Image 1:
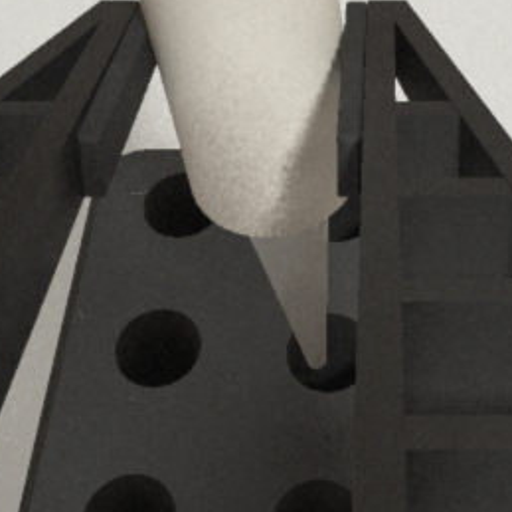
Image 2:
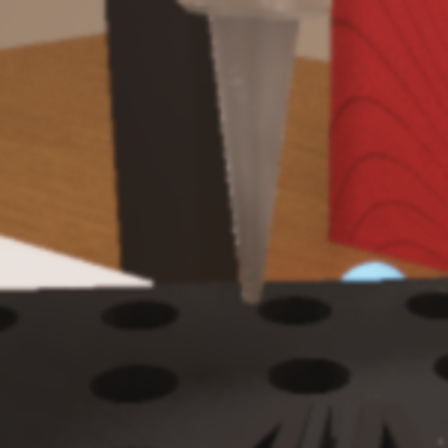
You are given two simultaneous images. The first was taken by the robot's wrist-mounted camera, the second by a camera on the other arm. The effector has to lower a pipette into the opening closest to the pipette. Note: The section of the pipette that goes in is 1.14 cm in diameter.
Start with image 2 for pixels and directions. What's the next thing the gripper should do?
Swing the pipette's rear end 5° toward the camera, pivoting on its tip. Shift the pipette 8 mm right. Then guide it straight in.
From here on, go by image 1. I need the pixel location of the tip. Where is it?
[316, 360]
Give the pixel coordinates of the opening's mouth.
[329, 352]
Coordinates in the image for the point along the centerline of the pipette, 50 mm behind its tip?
[261, 94]
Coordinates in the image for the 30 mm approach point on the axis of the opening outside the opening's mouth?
[322, 222]
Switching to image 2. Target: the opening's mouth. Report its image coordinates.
[309, 375]
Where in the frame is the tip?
[251, 300]
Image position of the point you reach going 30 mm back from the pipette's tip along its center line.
[254, 75]
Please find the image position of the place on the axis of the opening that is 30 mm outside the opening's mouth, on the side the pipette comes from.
[310, 167]
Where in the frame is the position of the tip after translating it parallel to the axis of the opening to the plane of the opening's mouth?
[252, 375]
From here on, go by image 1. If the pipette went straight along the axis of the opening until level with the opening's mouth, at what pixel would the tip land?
[319, 405]
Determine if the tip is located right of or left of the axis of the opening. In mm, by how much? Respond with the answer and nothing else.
Left, 2 mm
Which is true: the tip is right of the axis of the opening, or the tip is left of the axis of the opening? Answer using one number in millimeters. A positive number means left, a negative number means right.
2
